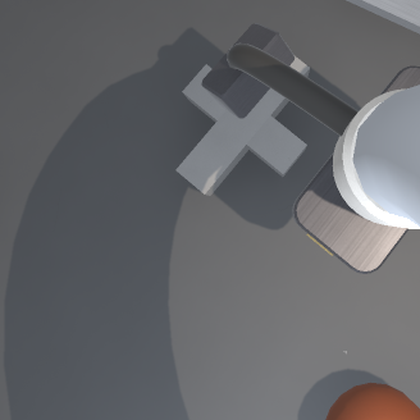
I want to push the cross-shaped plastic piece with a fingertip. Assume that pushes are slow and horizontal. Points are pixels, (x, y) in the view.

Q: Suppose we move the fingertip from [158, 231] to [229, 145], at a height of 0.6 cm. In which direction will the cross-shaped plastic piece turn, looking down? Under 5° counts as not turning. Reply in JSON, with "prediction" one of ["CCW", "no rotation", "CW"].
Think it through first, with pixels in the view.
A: In the view, it goes mostly up.
The center of mass is at [245, 121].
The push's line passes through the center of mass.
Pushing up, through the center of mass, slides it with almost no turn.
Answer: {"prediction": "no rotation"}
